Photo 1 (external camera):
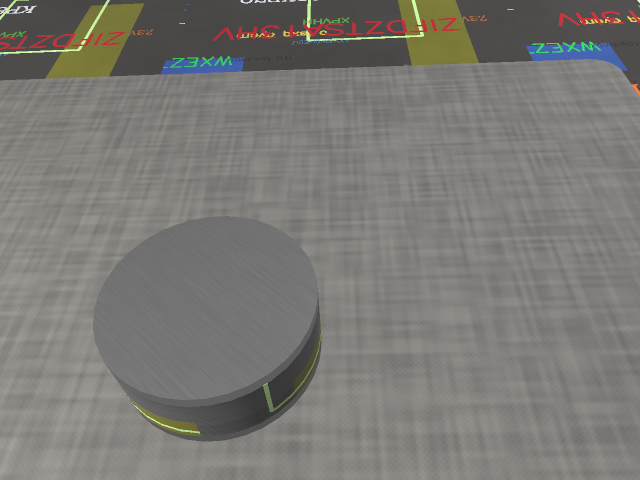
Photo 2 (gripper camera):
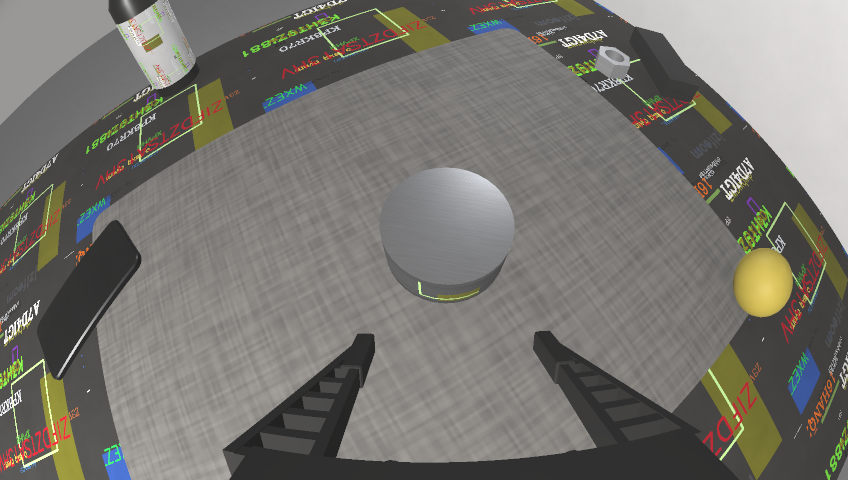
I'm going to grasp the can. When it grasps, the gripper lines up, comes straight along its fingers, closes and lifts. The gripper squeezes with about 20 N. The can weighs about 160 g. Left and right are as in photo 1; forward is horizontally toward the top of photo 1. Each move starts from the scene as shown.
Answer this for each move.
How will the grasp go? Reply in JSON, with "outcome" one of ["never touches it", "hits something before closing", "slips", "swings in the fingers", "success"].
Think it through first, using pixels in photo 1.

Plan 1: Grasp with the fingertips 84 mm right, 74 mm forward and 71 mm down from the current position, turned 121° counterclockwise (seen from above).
Open fingertips: [309, 396] and [312, 261]
Their height above the table: 13 mm
Way in: clear.
The fingers overlap it by 11 mm from their tips.
They meet a corner or a slope.
That's too steep for friction to hold.
Answer: {"outcome": "slips"}

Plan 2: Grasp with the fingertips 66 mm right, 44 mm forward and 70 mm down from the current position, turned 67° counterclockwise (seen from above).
Open fingertips: [183, 441] and [331, 343]
Their height above the table: 14 mm
Way in: clear.
The fingers overlap it by 16 mm from their tips.
They meet a corner or a slope.
That's too steep for friction to hold.
Answer: {"outcome": "slips"}
